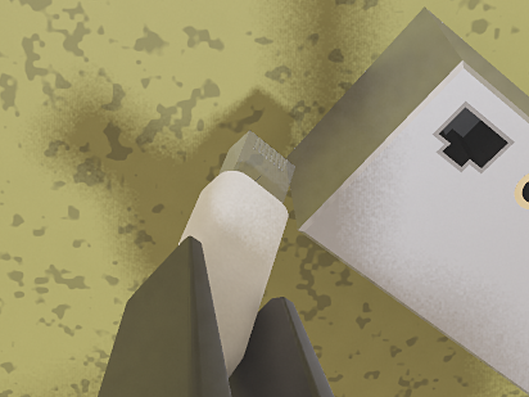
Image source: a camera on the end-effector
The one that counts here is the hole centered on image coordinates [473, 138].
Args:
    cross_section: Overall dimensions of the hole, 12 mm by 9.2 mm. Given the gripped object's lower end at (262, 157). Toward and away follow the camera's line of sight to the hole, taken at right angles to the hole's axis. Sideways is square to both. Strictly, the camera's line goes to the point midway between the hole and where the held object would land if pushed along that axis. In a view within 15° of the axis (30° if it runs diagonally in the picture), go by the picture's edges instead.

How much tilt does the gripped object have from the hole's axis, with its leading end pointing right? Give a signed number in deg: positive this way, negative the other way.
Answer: +18.9
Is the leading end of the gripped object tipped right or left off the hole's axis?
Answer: Right
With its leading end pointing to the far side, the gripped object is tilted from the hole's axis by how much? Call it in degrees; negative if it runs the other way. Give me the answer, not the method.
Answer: -4.9
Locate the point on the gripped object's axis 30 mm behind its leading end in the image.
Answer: (223, 259)
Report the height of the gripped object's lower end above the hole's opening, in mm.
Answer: 2.0 mm
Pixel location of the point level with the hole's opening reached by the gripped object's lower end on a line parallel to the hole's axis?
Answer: (261, 152)
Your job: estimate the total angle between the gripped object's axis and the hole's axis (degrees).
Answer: 19.5°
